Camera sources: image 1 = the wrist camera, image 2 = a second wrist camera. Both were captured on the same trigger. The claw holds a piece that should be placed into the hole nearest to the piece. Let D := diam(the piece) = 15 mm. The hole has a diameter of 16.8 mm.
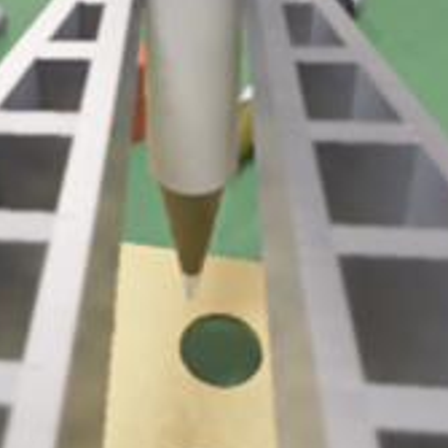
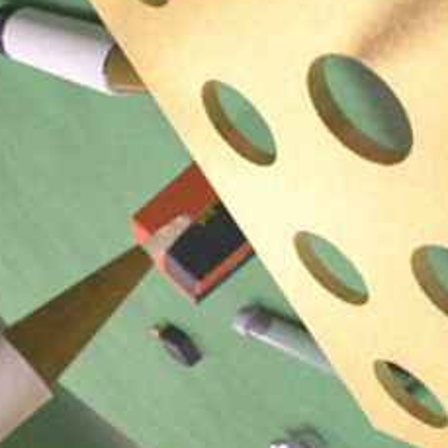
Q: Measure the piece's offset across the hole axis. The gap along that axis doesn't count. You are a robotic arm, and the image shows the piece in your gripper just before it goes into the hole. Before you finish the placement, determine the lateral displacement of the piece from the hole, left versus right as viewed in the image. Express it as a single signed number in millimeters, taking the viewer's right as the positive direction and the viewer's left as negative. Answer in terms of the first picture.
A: -6 mm
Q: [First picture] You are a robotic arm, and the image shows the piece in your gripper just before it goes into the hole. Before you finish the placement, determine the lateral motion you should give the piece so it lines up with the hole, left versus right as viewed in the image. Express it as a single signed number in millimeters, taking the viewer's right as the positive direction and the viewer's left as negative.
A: +6 mm
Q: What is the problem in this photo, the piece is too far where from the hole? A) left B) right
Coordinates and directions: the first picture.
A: A
